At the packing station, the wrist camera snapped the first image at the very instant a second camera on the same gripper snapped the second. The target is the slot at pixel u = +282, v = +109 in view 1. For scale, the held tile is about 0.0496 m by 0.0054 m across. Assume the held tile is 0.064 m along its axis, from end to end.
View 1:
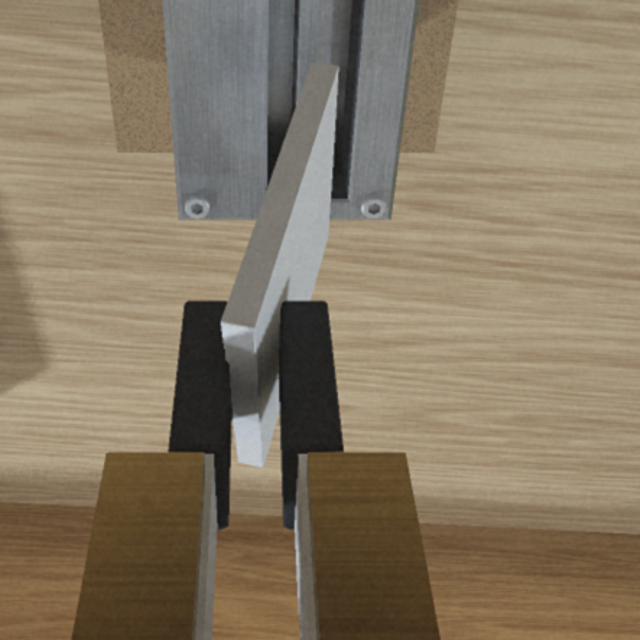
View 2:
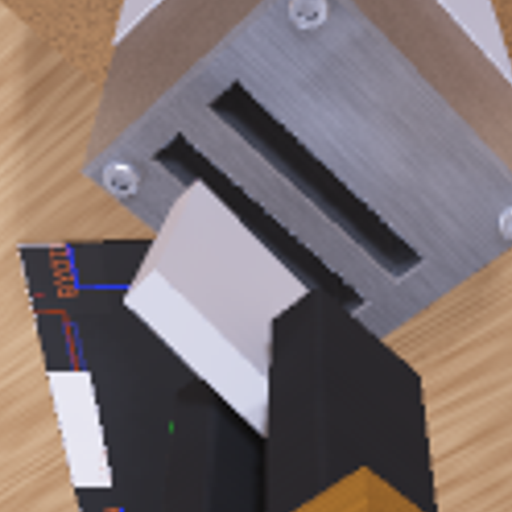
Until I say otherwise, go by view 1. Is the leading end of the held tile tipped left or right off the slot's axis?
right

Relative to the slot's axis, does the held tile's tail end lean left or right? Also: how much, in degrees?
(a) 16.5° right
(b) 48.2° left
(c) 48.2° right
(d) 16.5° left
d

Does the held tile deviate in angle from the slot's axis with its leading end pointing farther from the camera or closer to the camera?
closer

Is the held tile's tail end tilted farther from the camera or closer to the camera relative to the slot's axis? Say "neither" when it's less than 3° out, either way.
farther

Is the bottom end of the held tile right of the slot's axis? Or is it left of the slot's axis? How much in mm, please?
8.0 mm right
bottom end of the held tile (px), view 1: (321, 158)
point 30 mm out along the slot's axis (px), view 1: (285, 168)
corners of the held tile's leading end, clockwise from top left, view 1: (311, 61), (338, 65), (328, 235), (307, 231)
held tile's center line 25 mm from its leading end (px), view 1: (295, 242)
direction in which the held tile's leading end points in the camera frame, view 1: [0.25, -0.81, 0.53]
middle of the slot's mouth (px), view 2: (321, 188)
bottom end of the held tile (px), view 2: (289, 294)
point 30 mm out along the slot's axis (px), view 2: (324, 283)
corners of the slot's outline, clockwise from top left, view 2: (208, 108), (236, 83), (424, 261), (396, 281)
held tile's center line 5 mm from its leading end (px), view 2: (289, 302)
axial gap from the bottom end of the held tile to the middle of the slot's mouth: 25.4 mm
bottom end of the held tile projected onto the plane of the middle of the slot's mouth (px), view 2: (290, 214)
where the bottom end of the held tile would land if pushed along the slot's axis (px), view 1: (314, 108)
